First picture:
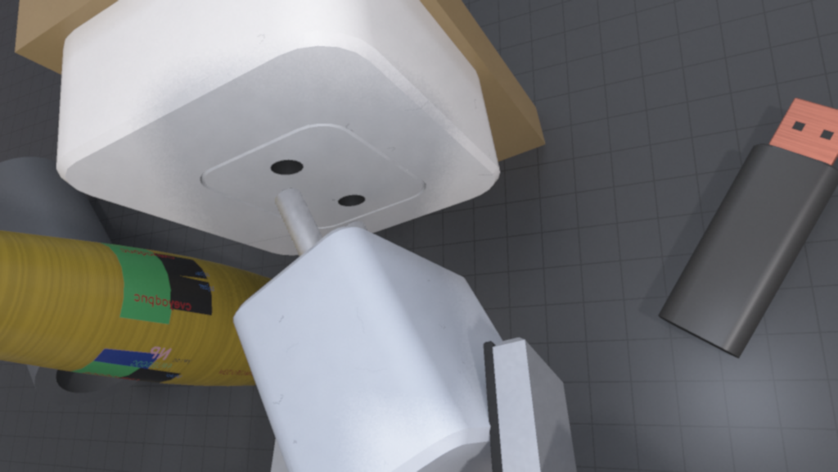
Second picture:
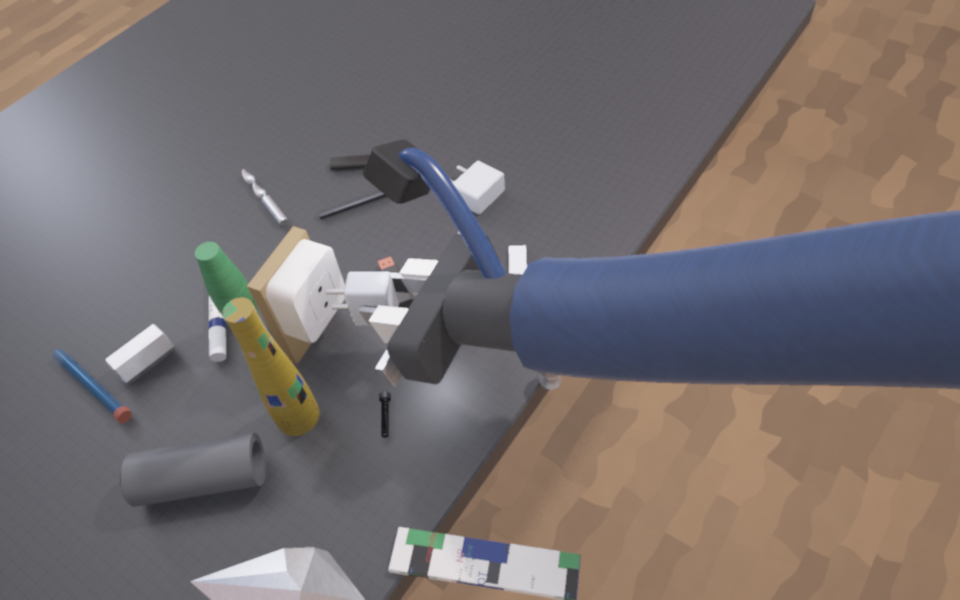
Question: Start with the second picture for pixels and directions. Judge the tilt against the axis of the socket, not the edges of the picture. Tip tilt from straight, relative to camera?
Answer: 10° toward the camera.
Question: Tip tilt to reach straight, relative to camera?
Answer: 10° away from the camera.
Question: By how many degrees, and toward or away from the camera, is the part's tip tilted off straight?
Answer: 10 degrees, toward the camera.
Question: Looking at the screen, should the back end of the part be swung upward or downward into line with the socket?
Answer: downward
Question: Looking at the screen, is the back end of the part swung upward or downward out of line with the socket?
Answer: upward
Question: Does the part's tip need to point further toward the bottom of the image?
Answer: No
